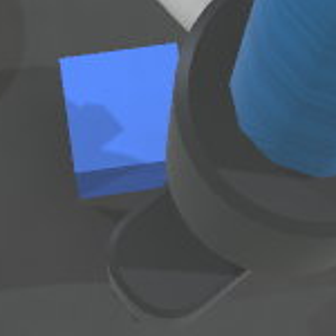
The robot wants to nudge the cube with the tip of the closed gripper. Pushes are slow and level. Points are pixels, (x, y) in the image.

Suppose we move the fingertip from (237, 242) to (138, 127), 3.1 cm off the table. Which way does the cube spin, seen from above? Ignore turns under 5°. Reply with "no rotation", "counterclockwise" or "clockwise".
counterclockwise
